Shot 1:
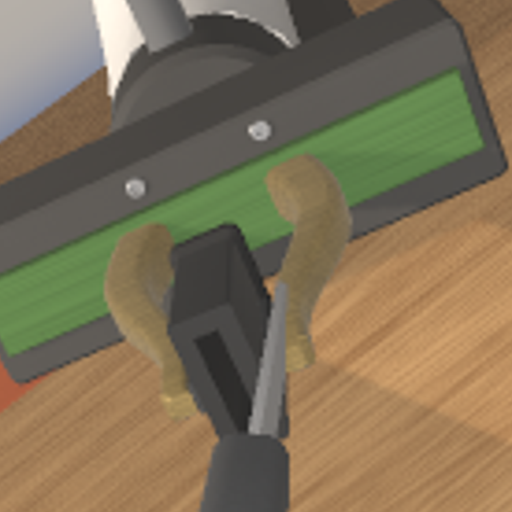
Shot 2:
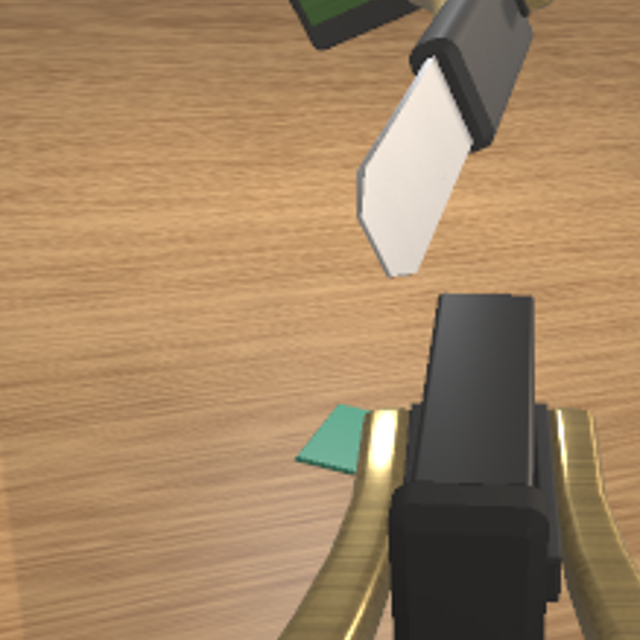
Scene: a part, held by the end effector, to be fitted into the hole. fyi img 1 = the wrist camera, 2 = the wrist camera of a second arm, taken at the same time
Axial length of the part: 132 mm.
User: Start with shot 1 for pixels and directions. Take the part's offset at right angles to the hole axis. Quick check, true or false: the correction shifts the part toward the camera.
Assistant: False
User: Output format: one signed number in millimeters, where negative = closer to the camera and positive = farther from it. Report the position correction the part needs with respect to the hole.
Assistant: 18.8
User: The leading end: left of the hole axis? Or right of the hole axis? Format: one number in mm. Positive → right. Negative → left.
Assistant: 9.7
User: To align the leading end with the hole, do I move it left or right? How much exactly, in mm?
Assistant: left, 9.7 mm
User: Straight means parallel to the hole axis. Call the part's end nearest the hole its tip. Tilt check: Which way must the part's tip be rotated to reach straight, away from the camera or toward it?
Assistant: The tip must be rotated 3° away from the camera.
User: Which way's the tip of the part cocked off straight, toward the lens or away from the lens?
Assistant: Toward
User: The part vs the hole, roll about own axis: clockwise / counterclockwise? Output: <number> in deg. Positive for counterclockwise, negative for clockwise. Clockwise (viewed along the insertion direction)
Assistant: -23
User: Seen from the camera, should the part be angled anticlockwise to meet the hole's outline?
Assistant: Yes
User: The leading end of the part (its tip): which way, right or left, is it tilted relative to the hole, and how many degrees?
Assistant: Right, 5°
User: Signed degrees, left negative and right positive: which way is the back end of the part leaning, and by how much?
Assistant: -5°
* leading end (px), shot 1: (284, 313)
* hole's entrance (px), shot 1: (229, 384)
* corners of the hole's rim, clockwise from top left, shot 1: (193, 339), (218, 329), (263, 427), (239, 436)
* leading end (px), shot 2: (374, 247)
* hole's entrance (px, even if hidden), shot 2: (486, 386)
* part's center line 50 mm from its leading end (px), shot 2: (439, 123)
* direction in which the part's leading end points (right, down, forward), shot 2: [-0.15, 0.48, -0.86]
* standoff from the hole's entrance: 13.9 mm
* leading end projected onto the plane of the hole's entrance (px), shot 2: (361, 297)
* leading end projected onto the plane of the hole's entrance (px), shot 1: (282, 285)
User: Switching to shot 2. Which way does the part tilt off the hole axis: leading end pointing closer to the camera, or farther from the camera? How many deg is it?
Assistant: 0°
